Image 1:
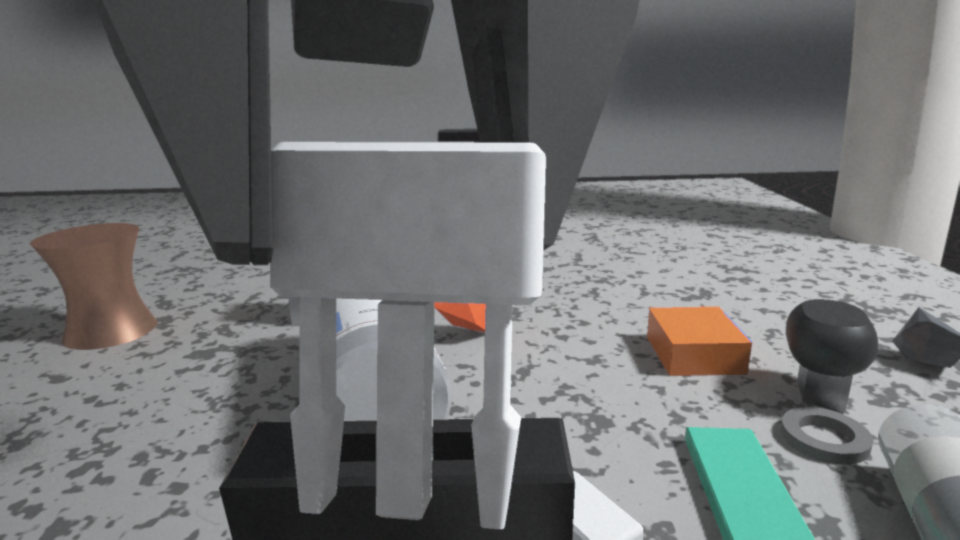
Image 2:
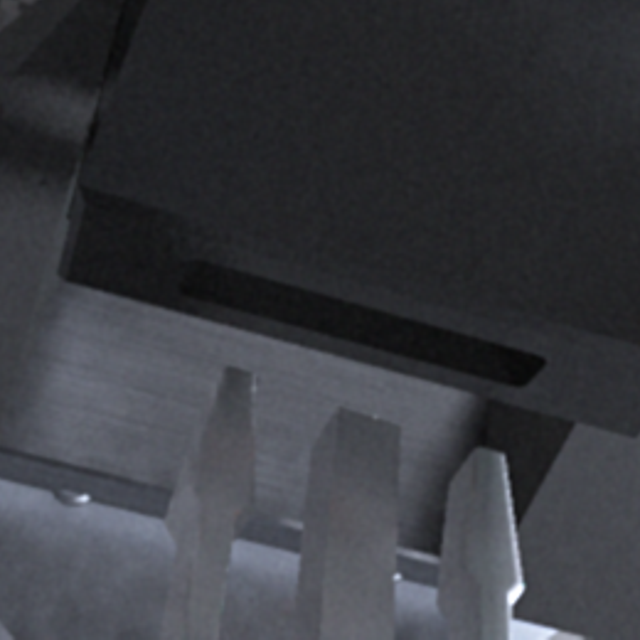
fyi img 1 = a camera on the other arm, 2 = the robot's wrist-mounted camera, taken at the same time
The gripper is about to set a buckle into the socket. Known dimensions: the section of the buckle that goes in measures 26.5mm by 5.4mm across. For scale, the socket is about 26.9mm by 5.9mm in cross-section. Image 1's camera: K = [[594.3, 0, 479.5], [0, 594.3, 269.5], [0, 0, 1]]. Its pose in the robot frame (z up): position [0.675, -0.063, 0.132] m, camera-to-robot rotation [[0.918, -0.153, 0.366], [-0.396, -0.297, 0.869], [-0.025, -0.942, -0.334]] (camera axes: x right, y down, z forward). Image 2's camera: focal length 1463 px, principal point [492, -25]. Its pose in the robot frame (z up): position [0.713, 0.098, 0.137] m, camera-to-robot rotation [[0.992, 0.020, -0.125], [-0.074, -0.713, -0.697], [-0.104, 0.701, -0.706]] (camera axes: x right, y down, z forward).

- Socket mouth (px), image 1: [393, 446]
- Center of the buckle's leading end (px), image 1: [404, 509]
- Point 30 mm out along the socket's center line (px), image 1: [372, 246]
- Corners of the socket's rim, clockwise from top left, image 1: [303, 434], [489, 431], [489, 459], [291, 462]
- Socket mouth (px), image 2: [363, 326]
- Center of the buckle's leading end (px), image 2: [355, 432]
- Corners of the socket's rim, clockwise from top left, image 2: [189, 256], [551, 358], [523, 390], [175, 293]
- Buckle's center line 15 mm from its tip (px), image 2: [344, 602]
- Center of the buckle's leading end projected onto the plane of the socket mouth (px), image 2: [360, 408]
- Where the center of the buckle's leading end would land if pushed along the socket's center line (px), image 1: [406, 522]
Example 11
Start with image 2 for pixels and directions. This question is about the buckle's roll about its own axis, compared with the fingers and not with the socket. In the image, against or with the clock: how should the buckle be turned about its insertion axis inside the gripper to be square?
against the clock
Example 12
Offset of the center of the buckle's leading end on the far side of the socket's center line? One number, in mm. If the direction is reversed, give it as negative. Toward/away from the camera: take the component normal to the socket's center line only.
+13.9
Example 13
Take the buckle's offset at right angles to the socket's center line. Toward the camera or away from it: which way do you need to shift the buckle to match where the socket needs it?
Toward
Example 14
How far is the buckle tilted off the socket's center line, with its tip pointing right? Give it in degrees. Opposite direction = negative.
-6
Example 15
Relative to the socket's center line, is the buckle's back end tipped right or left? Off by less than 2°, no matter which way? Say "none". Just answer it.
Right
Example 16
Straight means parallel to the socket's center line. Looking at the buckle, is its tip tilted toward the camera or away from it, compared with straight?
away
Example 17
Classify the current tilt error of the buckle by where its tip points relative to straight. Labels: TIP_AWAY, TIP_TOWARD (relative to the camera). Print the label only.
TIP_AWAY
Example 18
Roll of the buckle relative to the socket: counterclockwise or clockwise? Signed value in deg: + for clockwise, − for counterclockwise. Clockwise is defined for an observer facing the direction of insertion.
+7
